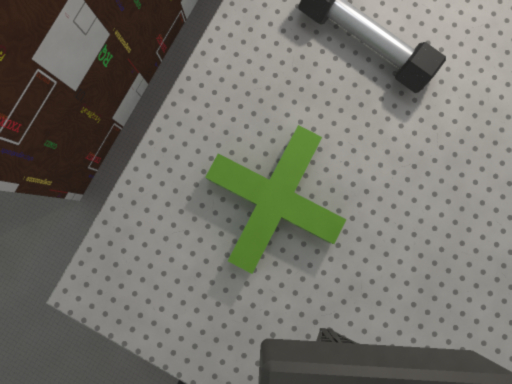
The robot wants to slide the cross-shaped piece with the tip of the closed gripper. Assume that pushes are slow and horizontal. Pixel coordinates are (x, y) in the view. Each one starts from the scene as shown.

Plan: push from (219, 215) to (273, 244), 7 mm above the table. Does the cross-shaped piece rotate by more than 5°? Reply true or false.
true

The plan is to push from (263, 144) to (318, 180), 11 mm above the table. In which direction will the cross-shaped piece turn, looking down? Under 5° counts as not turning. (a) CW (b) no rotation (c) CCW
a

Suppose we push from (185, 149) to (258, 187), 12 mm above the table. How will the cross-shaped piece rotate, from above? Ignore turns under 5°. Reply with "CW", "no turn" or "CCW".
no turn

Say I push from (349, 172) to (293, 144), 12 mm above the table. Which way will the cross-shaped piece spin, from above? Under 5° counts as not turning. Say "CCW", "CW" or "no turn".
CCW

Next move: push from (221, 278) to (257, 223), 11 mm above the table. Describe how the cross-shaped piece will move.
It slides along with almost no turn.

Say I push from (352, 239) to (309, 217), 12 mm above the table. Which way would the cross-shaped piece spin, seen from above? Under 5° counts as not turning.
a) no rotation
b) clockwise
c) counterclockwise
a

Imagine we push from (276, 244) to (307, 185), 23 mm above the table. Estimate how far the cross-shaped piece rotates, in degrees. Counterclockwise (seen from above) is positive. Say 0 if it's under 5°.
31

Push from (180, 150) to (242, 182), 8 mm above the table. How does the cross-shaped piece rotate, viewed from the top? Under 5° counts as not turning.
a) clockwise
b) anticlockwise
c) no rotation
c

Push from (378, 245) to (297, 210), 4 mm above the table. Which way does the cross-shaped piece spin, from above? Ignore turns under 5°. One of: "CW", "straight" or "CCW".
straight

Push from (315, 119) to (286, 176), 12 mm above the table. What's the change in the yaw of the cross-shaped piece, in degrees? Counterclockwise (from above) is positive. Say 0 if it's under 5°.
0
